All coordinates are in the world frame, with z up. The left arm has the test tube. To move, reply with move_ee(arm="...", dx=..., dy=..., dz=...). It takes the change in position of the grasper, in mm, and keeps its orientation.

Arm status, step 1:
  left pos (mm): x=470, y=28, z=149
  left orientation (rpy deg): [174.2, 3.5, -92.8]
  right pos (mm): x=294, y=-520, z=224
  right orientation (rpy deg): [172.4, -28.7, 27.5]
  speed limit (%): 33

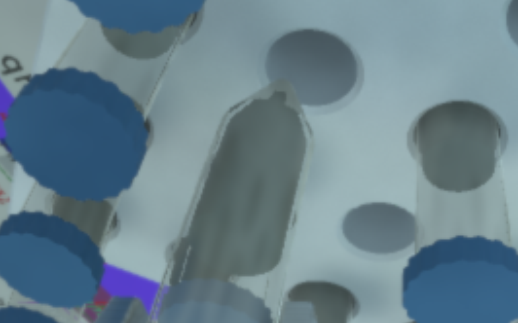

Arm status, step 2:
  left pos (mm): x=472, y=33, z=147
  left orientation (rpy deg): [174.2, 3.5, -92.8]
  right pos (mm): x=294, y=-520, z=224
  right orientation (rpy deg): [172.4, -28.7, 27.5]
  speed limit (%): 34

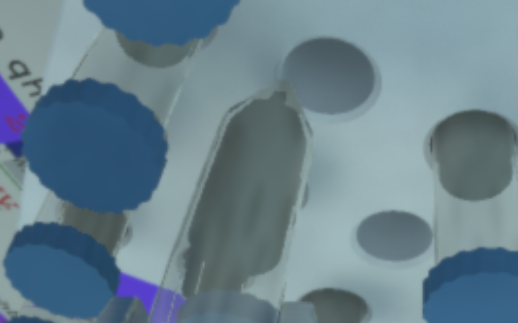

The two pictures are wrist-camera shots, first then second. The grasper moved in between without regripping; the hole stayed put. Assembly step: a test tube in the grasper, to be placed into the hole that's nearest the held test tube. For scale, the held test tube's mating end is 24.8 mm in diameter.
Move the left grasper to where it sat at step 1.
move_ee(arm="left", dx=-2, dy=-5, dz=2)

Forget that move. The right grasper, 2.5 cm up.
move_ee(arm="right", dx=0, dy=0, dz=25)

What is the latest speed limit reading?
34%
